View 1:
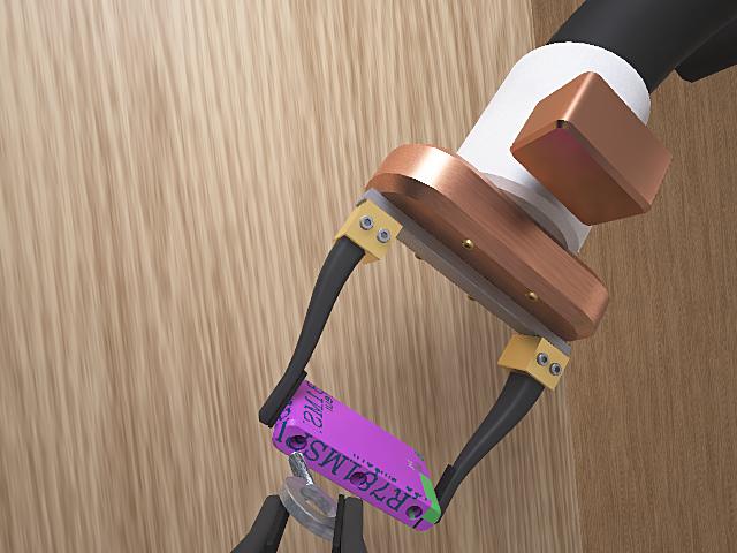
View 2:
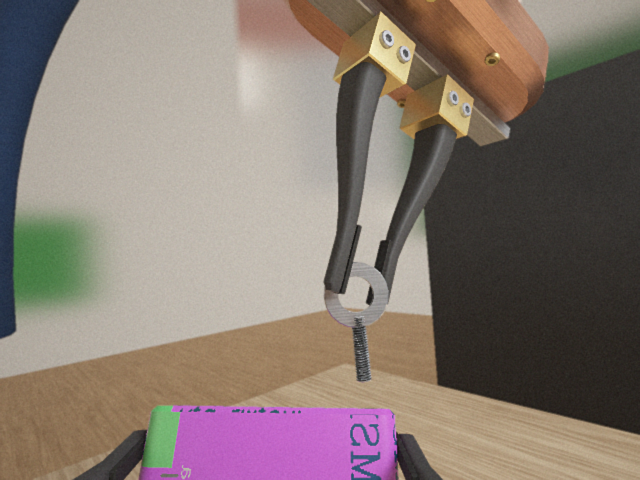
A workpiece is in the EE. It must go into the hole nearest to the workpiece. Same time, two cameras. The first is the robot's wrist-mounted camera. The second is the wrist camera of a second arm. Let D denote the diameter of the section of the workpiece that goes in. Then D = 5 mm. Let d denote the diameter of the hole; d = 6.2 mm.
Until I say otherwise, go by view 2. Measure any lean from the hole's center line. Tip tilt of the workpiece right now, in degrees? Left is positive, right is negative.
-4°
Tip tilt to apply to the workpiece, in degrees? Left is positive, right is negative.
+4°
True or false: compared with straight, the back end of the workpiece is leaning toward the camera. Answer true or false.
true
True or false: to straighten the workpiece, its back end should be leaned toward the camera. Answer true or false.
false
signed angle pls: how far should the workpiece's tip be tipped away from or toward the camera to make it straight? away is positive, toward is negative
-18°
